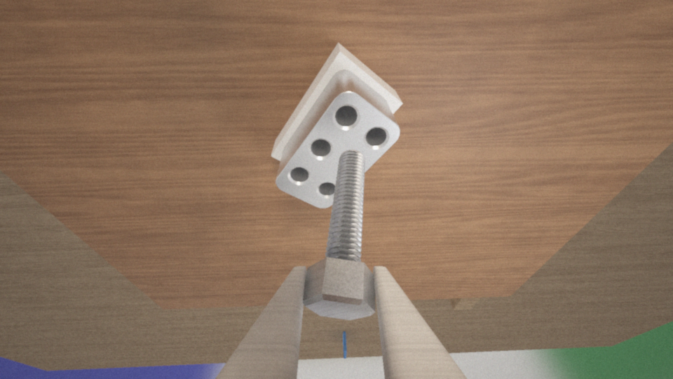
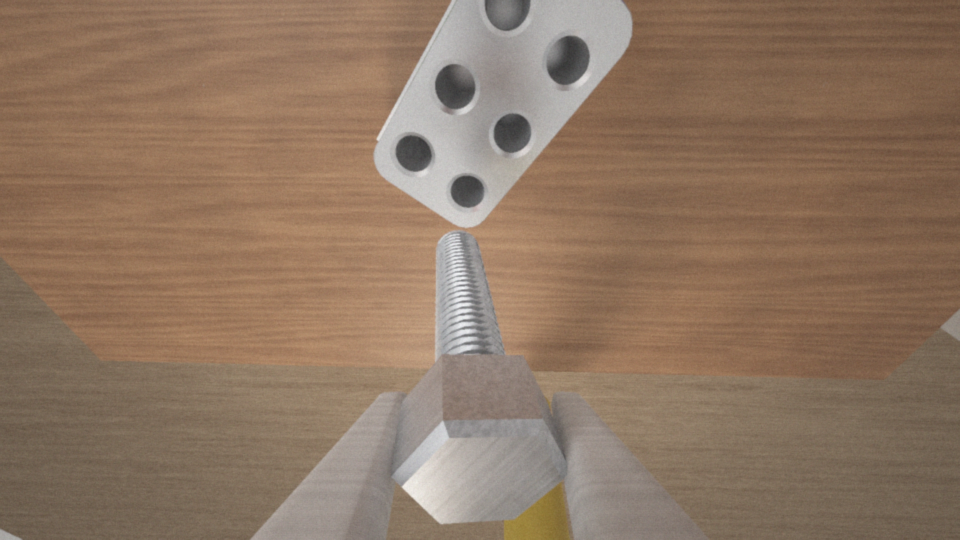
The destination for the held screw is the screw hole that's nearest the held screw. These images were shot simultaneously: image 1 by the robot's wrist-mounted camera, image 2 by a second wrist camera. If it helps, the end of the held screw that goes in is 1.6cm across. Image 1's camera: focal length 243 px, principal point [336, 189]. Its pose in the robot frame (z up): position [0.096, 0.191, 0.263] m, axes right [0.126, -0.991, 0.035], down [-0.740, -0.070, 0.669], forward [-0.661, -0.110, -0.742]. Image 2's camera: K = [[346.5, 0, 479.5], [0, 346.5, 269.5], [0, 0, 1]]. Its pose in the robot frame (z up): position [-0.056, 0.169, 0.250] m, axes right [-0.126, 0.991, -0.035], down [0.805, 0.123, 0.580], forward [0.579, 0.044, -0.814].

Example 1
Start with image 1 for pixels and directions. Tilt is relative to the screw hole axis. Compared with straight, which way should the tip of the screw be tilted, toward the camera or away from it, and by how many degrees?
Away from the camera, 6°

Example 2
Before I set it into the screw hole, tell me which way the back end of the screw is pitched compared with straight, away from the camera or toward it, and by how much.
Away from the camera by 6°

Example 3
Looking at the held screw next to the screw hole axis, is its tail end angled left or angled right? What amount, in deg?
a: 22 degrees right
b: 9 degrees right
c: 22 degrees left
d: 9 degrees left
d

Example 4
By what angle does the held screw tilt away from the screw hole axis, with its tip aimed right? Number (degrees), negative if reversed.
9

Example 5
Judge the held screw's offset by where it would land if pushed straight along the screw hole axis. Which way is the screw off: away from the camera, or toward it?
away

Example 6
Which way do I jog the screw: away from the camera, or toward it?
toward
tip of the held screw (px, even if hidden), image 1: [352, 159]
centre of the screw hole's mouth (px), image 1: [346, 117]
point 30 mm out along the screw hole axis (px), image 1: [349, 137]
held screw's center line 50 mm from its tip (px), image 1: [345, 229]
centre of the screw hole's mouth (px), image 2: [467, 193]
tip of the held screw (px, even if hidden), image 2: [457, 249]
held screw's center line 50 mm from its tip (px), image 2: [467, 335]
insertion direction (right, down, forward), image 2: [0.04, -0.58, 0.81]
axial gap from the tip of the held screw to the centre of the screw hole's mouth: 53.9 mm
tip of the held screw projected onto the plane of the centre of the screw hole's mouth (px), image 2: [467, 191]
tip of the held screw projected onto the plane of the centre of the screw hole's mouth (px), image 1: [346, 118]

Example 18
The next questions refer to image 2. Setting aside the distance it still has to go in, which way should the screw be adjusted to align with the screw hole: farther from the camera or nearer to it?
Farther

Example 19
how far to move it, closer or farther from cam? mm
farther, 1.1 mm

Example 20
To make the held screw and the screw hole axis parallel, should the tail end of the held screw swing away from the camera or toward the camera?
away

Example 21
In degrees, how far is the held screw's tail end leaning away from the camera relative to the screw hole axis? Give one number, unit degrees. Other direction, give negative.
-8
